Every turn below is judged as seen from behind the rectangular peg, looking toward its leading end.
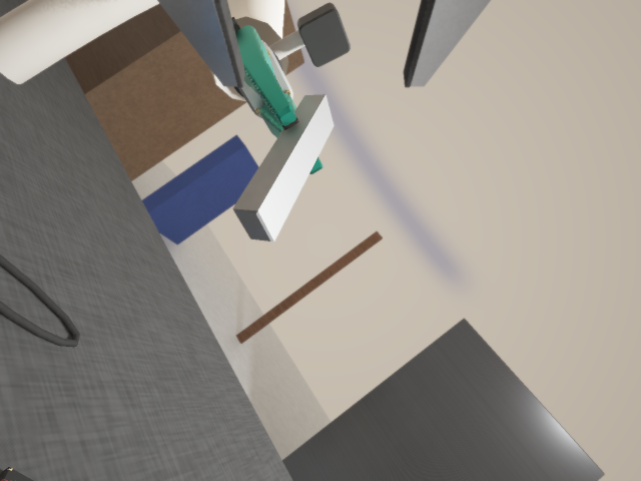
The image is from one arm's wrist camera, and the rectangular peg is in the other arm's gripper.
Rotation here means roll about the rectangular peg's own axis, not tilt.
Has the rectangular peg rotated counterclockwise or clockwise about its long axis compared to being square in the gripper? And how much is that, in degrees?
counterclockwise, 11°
